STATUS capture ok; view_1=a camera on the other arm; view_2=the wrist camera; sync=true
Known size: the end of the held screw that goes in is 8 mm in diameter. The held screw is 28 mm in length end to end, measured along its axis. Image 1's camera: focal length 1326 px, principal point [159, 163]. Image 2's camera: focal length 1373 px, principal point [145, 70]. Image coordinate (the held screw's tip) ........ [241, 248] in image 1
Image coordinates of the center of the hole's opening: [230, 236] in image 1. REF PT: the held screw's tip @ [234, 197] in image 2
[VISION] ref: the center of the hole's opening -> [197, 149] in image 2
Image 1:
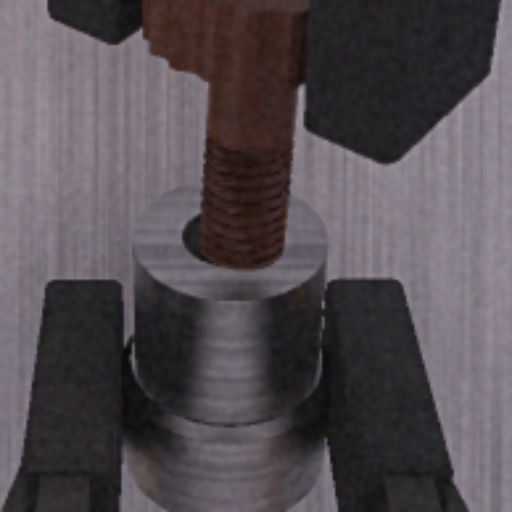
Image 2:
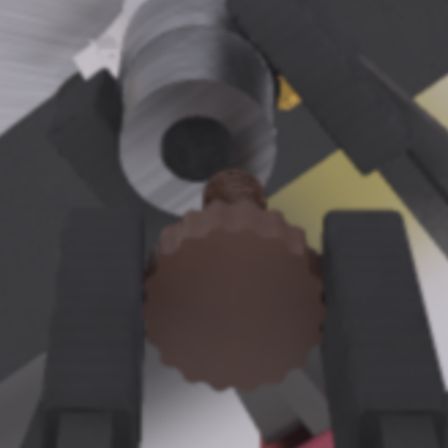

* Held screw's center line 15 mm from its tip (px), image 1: [252, 103]
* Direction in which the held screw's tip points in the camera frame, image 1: [-0.03, 0.86, 0.51]
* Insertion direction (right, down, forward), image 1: [0.01, 0.82, 0.58]
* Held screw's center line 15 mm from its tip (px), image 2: [233, 254]
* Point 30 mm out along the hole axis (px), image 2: [194, 285]
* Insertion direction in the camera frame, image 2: [0.04, -0.41, 0.91]
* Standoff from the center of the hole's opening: 3.7 mm
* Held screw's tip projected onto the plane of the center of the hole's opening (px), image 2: [234, 182]
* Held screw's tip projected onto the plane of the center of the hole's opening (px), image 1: [240, 279]

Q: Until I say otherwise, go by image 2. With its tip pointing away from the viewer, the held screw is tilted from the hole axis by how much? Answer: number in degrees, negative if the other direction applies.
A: 5

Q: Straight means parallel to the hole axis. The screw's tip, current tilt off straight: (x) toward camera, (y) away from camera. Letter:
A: y

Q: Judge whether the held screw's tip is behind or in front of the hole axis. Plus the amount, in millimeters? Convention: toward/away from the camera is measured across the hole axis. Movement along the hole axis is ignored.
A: 4.6 mm behind

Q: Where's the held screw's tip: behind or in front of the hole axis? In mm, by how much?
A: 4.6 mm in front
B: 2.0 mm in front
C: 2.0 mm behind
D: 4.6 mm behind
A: D
